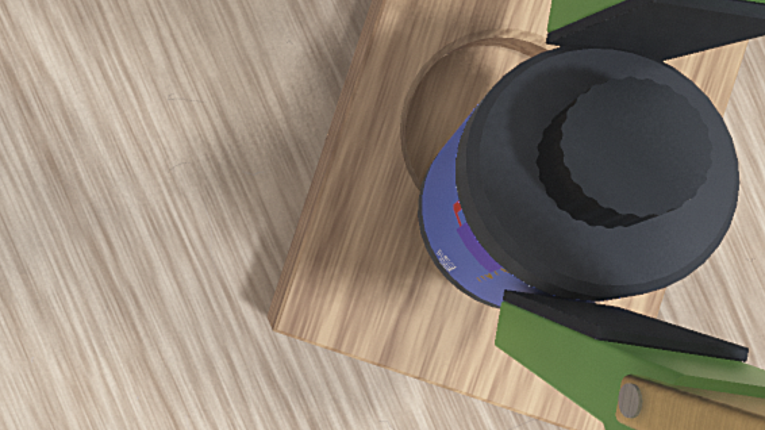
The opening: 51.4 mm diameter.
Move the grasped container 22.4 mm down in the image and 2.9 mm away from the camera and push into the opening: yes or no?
No. That move goes the wrong way. Tilt the grasped container's rear end 12° down in the image and 3° away from the camera, pivoting on its leading end. Shift the grasped container 22.4 mm up in the image and 2.9 mm away from the camera. Then guide it straight in.
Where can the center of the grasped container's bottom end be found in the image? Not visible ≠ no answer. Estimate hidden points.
(514, 215)
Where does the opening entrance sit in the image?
(503, 131)
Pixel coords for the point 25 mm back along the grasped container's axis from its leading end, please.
(550, 194)
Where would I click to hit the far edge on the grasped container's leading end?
(605, 204)
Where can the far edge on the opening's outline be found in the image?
(598, 119)
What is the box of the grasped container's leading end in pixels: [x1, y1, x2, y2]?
[424, 130, 606, 304]
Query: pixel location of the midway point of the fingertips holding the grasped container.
(581, 176)
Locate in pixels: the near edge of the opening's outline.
(408, 142)
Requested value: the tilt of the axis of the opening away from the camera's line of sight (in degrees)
22
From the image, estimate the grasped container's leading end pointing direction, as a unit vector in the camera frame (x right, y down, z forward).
[0.08, 0.20, 0.98]
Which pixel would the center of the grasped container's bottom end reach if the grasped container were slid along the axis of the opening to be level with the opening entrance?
(502, 215)
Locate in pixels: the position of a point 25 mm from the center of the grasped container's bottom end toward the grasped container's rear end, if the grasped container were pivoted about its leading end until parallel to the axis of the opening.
(559, 216)
